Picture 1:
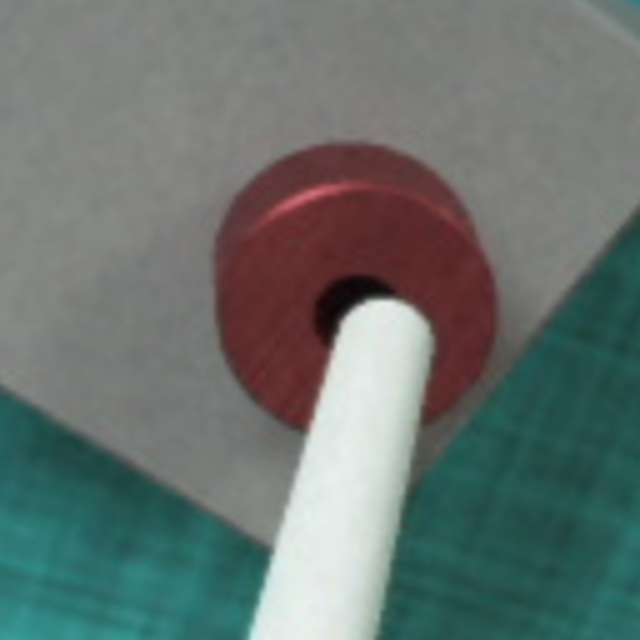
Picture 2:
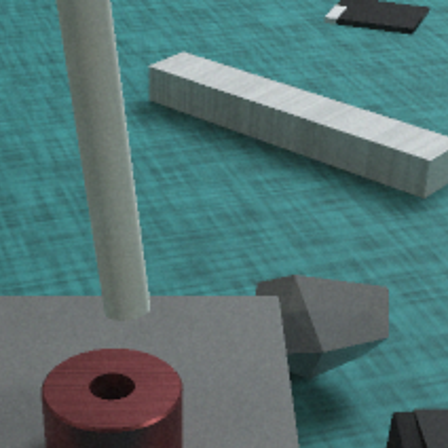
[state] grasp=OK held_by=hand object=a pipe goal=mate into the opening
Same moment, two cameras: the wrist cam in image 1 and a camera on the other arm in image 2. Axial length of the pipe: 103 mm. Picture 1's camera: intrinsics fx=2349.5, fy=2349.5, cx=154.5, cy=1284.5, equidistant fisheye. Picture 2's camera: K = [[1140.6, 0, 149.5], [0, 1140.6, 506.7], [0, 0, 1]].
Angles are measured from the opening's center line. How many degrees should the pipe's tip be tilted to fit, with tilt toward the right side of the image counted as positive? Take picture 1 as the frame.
-10°
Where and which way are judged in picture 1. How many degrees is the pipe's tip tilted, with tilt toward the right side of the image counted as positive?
10°
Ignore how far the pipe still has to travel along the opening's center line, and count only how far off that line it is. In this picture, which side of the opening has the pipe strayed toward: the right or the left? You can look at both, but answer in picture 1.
It has strayed toward the right.
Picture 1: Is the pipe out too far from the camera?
No
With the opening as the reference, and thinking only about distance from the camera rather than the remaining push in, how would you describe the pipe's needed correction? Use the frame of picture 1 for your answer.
Further from the camera
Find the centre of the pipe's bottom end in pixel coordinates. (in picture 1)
x=385, y=342
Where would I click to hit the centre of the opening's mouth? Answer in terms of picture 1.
x=358, y=316
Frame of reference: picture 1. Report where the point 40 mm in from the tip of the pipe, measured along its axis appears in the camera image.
x=320, y=609
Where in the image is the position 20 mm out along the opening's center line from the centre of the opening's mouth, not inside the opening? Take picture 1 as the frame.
x=381, y=418
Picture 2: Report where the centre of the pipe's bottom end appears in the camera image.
x=127, y=310
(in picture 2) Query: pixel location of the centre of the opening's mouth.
x=112, y=386
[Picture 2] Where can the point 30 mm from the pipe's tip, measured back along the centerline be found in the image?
x=95, y=87
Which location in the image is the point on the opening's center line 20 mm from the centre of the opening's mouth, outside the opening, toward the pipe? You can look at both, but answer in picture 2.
x=107, y=263
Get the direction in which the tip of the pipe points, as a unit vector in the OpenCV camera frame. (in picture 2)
[0.12, 0.82, 0.55]
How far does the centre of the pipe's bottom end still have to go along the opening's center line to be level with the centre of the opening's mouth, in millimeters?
12.3 mm
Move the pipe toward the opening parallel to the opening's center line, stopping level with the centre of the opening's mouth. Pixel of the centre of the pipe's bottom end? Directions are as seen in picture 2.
x=129, y=383
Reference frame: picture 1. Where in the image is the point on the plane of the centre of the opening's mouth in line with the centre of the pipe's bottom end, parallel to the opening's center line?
x=370, y=285
